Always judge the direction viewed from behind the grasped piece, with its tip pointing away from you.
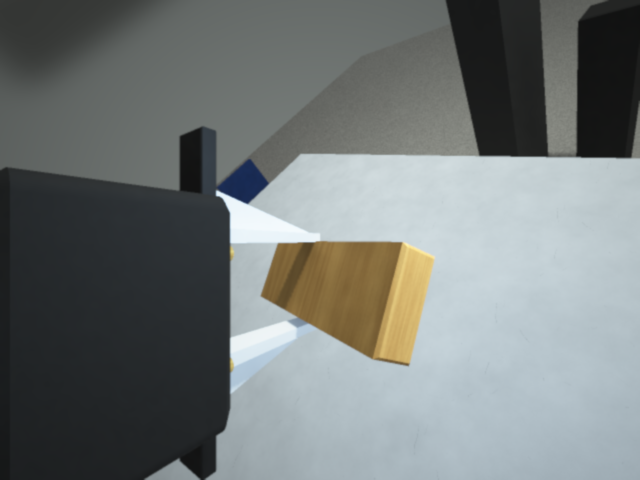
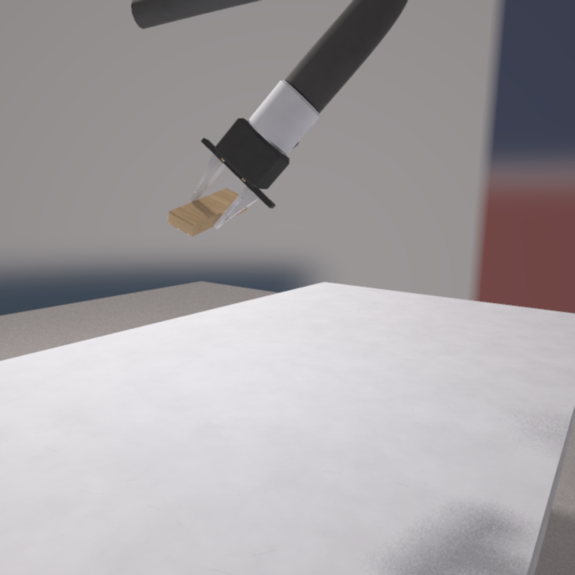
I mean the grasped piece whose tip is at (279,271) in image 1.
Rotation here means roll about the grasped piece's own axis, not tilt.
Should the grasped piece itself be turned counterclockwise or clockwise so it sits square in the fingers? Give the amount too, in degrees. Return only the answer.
counterclockwise, 19 degrees

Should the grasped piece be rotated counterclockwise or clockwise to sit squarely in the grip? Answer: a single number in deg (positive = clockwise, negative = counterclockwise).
-19
